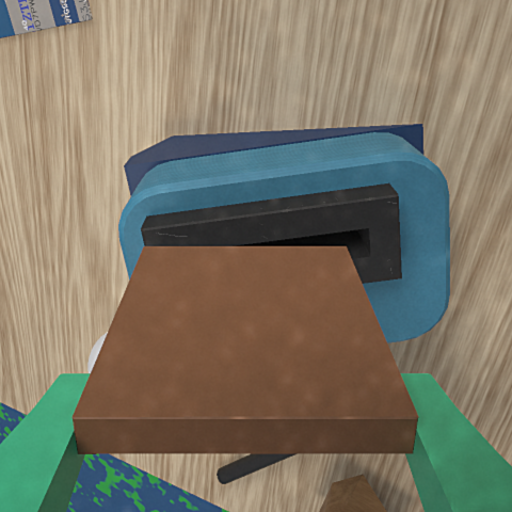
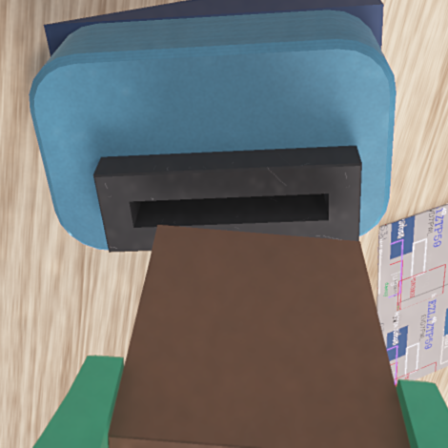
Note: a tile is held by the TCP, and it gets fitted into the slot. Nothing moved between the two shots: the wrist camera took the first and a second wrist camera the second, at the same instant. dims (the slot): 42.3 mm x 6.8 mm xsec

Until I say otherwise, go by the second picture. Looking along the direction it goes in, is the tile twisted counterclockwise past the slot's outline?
No.

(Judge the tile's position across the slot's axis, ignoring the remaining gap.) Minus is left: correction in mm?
-6.2 mm

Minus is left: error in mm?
6.2 mm

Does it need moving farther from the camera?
No.

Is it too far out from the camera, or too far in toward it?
Too far out from the camera, 3.0 mm.

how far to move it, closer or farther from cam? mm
closer, 3.0 mm
